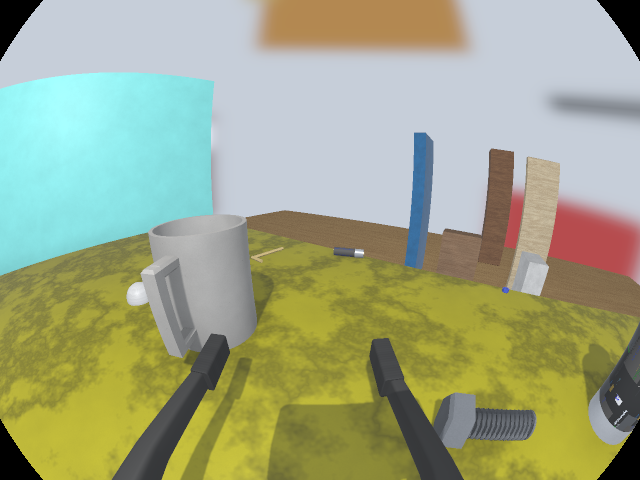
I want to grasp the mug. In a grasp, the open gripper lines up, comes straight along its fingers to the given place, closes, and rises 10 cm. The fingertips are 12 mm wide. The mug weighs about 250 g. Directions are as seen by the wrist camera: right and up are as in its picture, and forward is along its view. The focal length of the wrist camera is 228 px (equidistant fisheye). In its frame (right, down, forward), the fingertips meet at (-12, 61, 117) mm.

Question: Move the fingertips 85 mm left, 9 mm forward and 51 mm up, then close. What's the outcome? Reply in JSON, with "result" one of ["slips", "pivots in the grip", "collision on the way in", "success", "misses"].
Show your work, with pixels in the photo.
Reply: Open fingertips: (129, 253) and (225, 257)
Their height above the table: 87 mm
Way in: clear.
The fingers overlap it by 23 mm from their tips.
Width at the pads: 12 mm
Once gripped, the pads press on it head-on.
Weight: about 250 g
Center of mass: (203, 288)
The pads can hold that.
Answer: {"result": "success"}
